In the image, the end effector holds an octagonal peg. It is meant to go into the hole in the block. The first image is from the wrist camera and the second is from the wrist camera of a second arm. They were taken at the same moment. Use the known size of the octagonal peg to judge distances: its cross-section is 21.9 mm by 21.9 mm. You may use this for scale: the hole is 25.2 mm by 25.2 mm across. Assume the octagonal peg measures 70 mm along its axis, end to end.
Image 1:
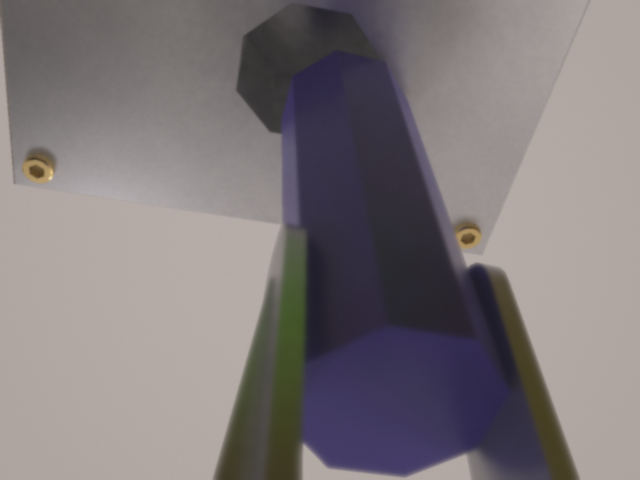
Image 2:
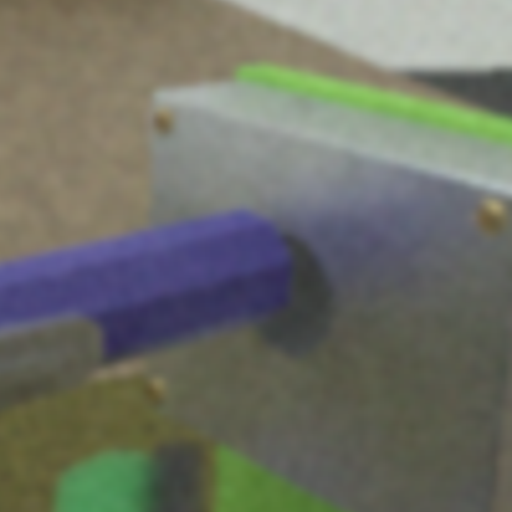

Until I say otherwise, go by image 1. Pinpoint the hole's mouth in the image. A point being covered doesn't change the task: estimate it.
[308, 76]

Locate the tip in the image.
[344, 111]

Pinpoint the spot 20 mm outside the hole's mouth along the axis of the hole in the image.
[307, 128]

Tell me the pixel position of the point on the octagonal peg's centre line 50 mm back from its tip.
[375, 283]

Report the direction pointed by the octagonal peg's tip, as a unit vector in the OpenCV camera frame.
[-0.05, -0.59, 0.81]

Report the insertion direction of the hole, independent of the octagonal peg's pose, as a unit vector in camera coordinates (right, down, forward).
[-0.01, -0.60, 0.80]

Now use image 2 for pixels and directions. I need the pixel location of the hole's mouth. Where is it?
[285, 294]

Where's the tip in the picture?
[254, 264]

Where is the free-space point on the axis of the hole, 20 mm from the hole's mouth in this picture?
[212, 315]

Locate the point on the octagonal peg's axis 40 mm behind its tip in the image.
[94, 306]

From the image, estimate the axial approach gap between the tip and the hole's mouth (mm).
1.8 mm

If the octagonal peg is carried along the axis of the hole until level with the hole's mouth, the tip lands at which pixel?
[261, 262]

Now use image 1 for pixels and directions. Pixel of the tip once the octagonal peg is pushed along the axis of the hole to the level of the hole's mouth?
[344, 106]

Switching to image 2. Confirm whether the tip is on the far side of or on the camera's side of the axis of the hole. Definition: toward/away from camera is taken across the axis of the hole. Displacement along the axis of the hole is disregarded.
far side

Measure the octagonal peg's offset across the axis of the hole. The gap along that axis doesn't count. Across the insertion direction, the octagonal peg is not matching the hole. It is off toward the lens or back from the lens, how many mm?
Back from the lens, 4.8 mm.

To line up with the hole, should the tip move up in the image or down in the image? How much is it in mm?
down, 7.7 mm

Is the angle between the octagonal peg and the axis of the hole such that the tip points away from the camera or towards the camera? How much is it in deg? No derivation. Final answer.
towards, 3°

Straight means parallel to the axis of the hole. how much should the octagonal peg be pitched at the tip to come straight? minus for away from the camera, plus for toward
-3°

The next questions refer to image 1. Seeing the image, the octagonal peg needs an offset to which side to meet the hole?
The left

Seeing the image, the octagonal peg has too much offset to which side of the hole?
The right
